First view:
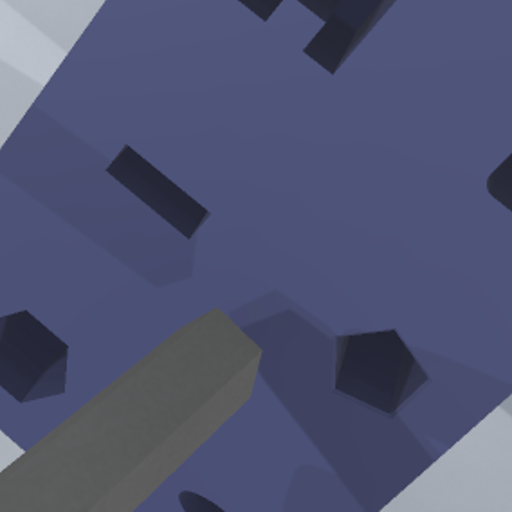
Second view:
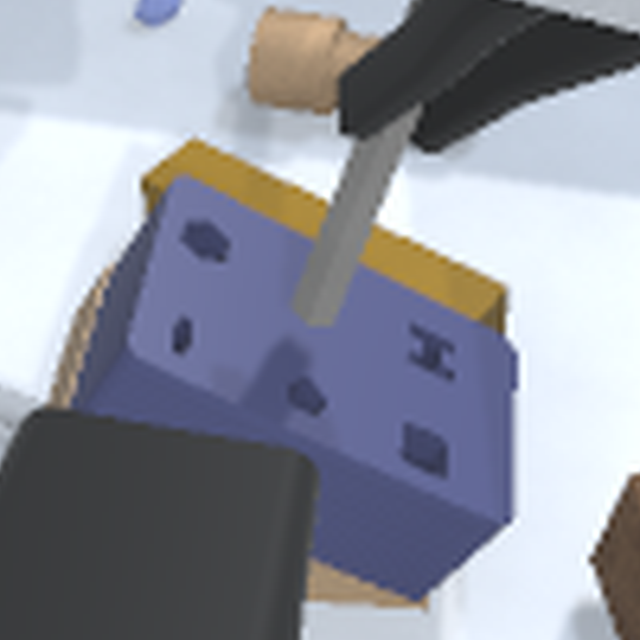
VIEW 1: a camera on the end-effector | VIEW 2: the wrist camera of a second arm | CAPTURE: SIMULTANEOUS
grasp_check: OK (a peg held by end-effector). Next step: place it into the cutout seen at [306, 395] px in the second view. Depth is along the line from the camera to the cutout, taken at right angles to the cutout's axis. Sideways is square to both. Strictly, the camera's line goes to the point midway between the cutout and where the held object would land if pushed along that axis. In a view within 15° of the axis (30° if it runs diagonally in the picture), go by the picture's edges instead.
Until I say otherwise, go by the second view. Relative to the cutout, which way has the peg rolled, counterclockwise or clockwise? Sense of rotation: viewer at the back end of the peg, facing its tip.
Counterclockwise

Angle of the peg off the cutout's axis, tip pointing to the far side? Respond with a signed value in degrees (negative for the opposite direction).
-8

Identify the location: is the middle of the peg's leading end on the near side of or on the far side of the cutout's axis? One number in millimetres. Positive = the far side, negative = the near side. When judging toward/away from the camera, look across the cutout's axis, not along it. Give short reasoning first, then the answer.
The second view: tip at (312, 313), cutout at (306, 395)
The first view: tip at (221, 352), cutout at (376, 371)
Let g be the gap along the axis, d the offset away from the second view's camera, and s the offset to the right in the second view
s ≈ -11.2 mm
In the second view it looks 14.8 mm out along the axis: 0.74 g + 0.67 d + 0.01 s = 14.8
In the first view it looks 2.9 mm out along the axis: 0.53 g - 0.65 d - 0.55 s = 2.9
Solving: g = 9.0 mm, d = 12.3 mm
So: +12.3

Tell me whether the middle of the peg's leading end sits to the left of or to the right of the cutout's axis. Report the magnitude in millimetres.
11.2 mm left

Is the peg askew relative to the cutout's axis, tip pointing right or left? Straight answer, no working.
Right

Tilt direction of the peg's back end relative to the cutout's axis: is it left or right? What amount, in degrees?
16° left
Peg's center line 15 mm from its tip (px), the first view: (142, 422)
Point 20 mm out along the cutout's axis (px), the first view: (351, 480)
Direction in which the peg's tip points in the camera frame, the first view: [0.61, -0.24, 0.75]
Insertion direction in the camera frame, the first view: [0.34, -0.25, 0.91]
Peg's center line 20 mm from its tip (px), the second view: (341, 241)
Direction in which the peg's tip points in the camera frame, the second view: [-0.36, 0.84, 0.40]
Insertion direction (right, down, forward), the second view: [-0.54, 0.64, 0.54]
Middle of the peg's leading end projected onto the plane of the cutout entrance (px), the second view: (293, 336)
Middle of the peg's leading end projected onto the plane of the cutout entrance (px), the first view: (240, 313)
